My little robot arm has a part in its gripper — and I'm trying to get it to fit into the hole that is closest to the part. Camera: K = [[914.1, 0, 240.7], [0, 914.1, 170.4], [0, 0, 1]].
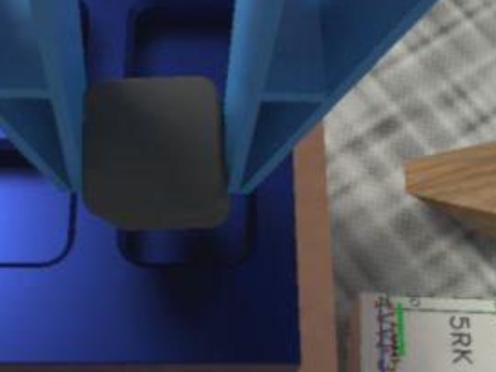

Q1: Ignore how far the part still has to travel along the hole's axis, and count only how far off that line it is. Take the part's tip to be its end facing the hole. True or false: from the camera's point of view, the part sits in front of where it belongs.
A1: False

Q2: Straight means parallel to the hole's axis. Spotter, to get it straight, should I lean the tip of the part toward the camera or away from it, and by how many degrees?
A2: Toward the camera, 16°

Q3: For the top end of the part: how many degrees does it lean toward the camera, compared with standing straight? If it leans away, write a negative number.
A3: +16°

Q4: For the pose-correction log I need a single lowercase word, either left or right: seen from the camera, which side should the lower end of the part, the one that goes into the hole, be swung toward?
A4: left

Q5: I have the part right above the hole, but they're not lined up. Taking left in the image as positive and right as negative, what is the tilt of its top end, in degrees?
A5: 6°

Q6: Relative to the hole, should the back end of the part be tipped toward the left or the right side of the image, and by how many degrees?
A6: Toward the right side, 6 degrees

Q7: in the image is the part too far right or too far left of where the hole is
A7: too far left

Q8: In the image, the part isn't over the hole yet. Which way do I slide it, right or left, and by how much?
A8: Right, 2.9 mm

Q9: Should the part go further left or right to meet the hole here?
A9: right
